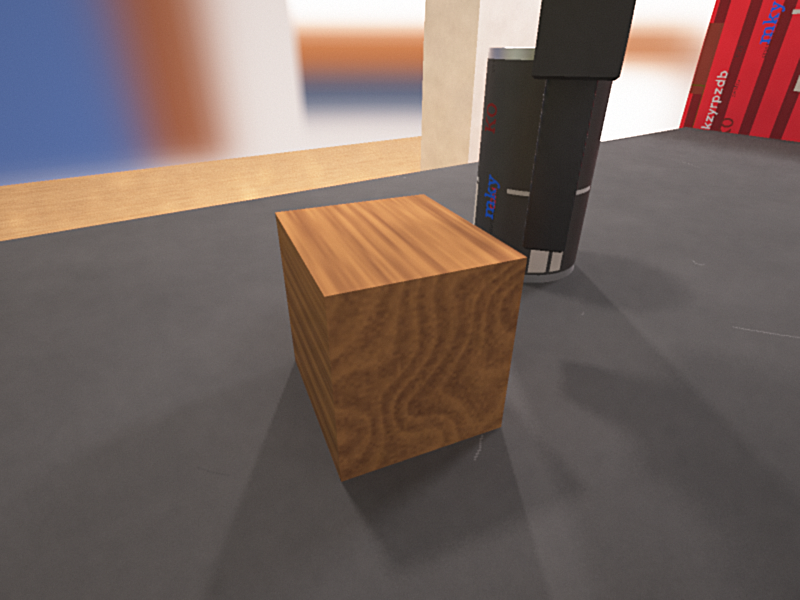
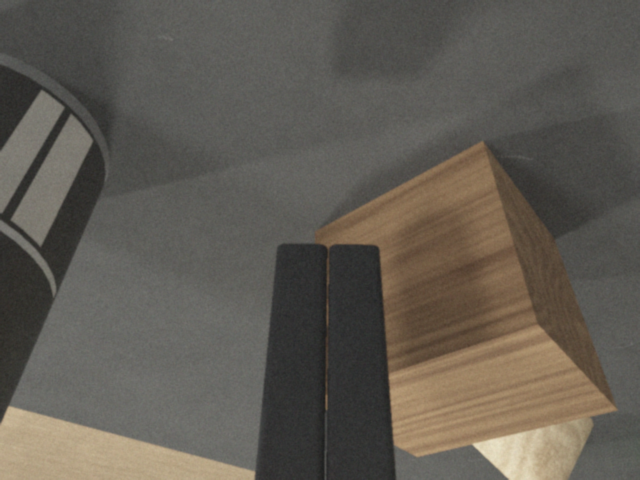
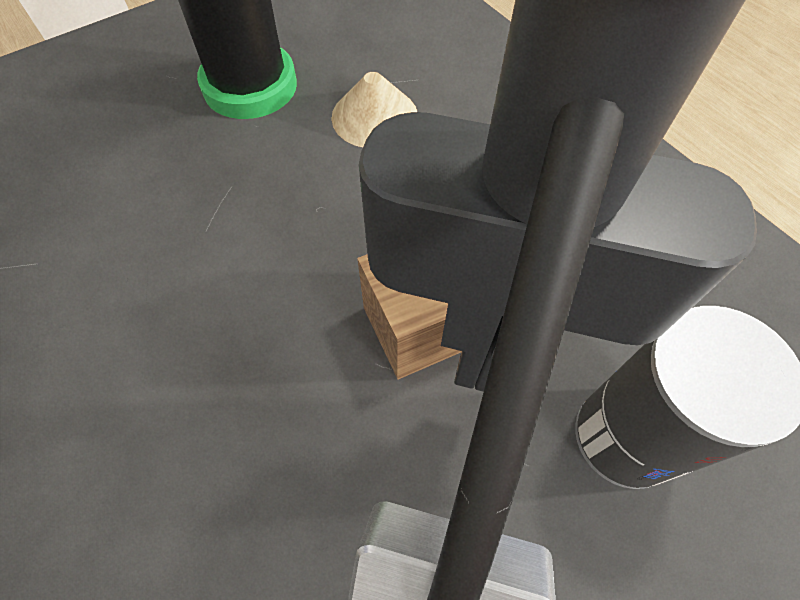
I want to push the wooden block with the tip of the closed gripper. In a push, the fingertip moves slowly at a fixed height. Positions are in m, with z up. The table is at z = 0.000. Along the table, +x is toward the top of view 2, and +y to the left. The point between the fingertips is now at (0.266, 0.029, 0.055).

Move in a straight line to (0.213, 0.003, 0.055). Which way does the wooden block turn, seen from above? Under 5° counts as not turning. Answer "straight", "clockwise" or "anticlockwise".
anticlockwise

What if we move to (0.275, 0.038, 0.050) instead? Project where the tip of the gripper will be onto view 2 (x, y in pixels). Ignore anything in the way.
(291, 220)

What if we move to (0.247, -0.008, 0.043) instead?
(459, 269)

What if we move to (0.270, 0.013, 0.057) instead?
(398, 258)

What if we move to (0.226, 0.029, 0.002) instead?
(328, 215)
